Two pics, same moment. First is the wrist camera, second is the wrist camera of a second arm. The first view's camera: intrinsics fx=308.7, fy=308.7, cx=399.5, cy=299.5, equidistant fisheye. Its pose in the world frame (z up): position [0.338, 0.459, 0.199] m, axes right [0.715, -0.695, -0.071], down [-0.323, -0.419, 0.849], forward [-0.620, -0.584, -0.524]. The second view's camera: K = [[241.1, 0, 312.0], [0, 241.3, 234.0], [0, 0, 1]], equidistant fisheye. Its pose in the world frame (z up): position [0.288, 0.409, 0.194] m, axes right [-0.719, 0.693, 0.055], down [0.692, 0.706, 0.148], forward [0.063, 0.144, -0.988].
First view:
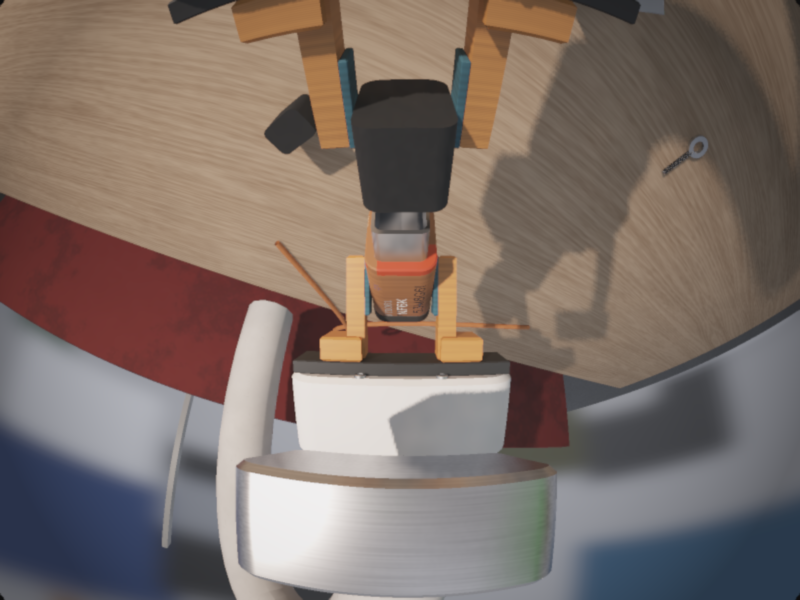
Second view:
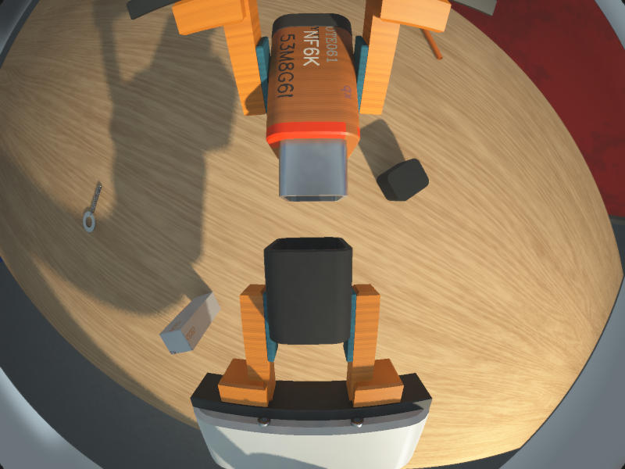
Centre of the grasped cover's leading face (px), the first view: [405, 177]
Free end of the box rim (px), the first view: [400, 204]
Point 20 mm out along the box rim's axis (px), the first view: [399, 158]
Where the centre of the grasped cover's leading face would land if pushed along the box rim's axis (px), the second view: [308, 198]
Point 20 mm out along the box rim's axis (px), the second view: [314, 261]
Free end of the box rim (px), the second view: [313, 198]
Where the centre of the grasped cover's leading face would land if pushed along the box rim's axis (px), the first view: [405, 208]
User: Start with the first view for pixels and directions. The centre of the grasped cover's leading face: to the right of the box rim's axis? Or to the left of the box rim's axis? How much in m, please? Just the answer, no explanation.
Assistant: Right, 0.0016 m
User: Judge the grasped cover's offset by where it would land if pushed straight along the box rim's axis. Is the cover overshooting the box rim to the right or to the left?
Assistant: right
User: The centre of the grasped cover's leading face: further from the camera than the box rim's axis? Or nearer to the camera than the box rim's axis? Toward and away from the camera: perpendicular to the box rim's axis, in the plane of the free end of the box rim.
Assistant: Nearer
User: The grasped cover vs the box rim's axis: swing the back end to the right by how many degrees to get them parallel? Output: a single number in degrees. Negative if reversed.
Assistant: 0
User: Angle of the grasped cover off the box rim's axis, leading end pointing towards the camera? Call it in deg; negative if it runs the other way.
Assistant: 1
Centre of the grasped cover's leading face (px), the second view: [308, 242]
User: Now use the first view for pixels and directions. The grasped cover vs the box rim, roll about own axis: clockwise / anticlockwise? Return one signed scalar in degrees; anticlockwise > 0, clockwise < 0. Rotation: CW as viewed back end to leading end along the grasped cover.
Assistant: 0
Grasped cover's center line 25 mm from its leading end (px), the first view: [404, 105]
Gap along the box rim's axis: 0.0137 m
